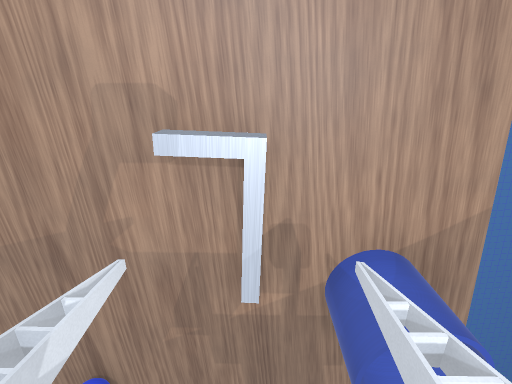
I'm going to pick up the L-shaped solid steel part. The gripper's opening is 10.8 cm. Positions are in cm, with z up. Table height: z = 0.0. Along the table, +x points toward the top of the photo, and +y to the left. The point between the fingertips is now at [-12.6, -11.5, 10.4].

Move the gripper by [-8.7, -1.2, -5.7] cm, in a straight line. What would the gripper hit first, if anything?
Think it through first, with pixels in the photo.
Path of the gripper's tip: [239, 265] to [262, 317]
Height above the table: 10.4 cm to 4.7 cm
After 8.8 cm, a finger hits the mug at [367, 361].
Answer: The mug
